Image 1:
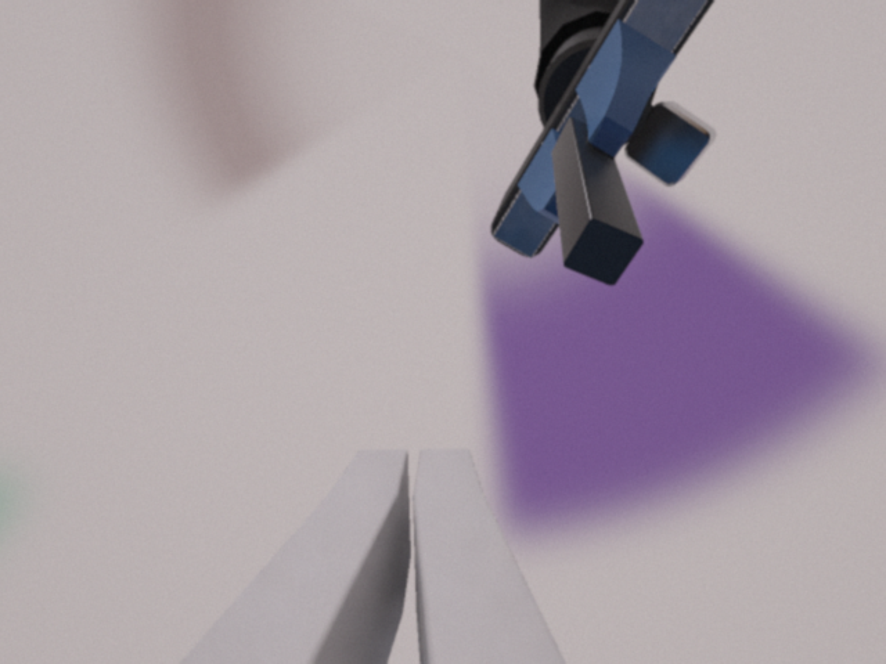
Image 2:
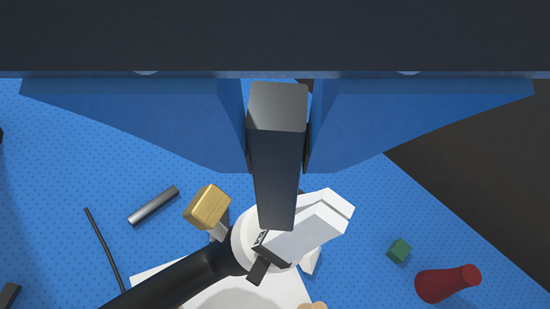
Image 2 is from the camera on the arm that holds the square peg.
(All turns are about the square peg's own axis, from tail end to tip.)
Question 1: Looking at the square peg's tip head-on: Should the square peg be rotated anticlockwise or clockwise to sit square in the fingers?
clockwise

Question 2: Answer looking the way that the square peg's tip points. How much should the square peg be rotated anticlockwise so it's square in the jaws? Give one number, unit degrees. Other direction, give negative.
5
